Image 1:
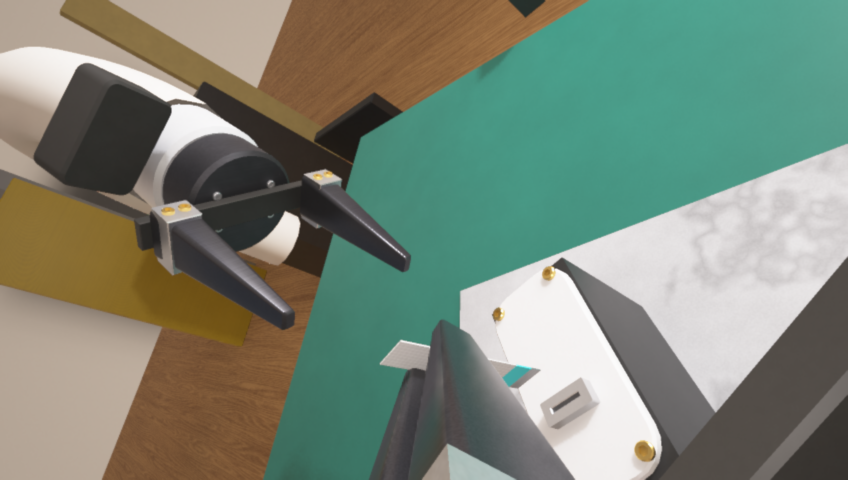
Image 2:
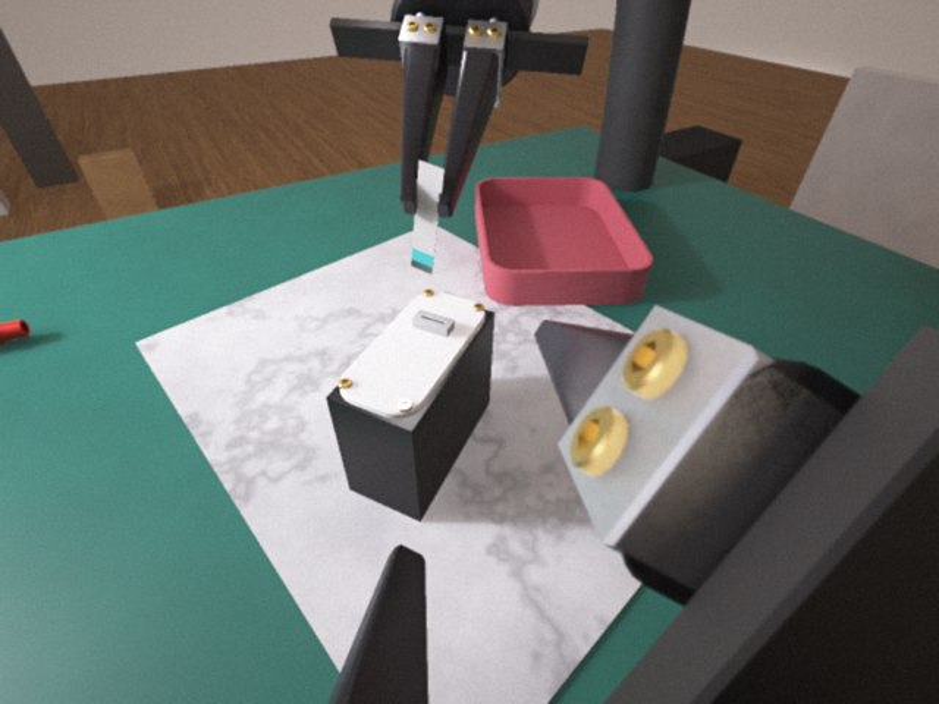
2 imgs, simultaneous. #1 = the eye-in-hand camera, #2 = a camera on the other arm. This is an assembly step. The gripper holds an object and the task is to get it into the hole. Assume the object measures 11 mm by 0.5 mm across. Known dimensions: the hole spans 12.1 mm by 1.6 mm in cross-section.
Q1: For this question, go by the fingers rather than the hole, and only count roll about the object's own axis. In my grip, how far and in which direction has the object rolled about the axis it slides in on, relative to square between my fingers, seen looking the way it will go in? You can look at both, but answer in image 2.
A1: 20° clockwise

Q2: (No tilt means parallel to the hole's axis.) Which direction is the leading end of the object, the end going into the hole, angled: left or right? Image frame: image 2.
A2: left

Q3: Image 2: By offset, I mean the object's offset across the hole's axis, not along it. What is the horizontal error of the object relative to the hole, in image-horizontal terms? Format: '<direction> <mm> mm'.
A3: left 4 mm

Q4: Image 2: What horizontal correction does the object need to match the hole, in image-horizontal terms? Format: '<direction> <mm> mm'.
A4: right 4 mm

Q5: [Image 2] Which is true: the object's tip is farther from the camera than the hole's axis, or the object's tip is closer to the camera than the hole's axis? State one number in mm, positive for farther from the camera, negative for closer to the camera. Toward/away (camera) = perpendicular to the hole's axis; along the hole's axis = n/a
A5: 3

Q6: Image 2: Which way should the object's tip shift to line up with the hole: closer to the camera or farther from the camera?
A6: closer

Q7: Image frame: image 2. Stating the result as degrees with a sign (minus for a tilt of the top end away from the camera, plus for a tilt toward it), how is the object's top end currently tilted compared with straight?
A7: +5°

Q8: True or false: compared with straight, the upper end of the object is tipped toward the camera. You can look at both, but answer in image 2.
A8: True

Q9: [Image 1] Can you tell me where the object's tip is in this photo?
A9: (529, 379)

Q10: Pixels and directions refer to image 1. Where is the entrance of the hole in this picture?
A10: (565, 402)

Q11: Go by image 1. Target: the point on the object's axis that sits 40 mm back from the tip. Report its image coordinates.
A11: (421, 358)

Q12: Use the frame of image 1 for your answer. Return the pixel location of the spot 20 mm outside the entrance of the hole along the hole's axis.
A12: (529, 390)

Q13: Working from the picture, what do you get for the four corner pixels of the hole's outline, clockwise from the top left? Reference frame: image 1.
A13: (550, 408), (577, 391), (579, 395), (552, 412)

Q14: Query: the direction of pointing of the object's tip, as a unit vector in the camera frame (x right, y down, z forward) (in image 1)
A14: [0.83, 0.28, 0.48]

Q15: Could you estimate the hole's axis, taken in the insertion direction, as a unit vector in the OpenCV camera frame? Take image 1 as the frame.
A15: [0.74, 0.37, 0.56]

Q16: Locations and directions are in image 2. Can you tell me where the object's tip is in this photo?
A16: (421, 270)

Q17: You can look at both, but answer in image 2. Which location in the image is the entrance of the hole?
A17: (433, 319)

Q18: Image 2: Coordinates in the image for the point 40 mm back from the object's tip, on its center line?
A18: (429, 188)

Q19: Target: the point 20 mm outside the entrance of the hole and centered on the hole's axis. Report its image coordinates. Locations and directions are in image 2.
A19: (431, 284)

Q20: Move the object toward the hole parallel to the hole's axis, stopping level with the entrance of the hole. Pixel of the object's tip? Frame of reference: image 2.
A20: (424, 316)

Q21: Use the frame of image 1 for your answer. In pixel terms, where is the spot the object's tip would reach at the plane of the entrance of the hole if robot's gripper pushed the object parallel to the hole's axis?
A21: (576, 395)

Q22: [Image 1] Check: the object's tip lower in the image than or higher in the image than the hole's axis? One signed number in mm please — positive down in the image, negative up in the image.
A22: -3
